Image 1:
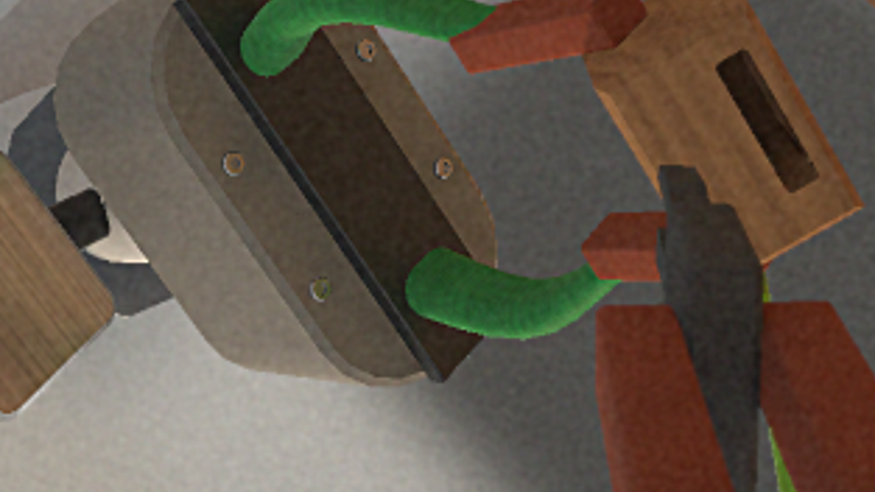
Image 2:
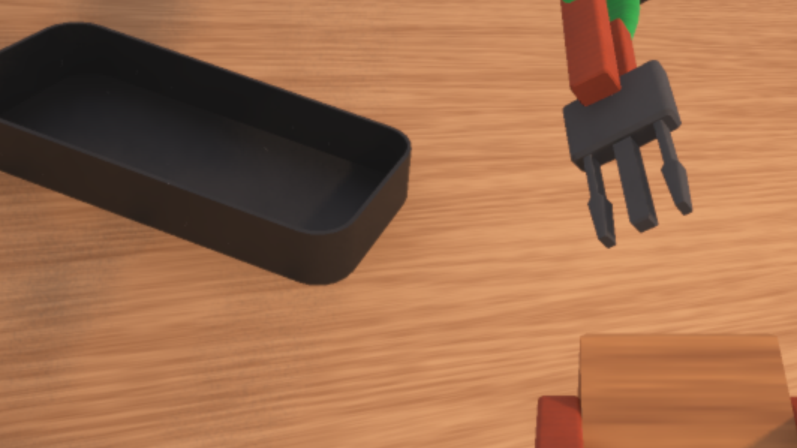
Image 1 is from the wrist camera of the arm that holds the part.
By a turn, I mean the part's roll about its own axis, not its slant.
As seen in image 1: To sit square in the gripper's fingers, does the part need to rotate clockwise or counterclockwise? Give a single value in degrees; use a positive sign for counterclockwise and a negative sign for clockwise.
+1.5
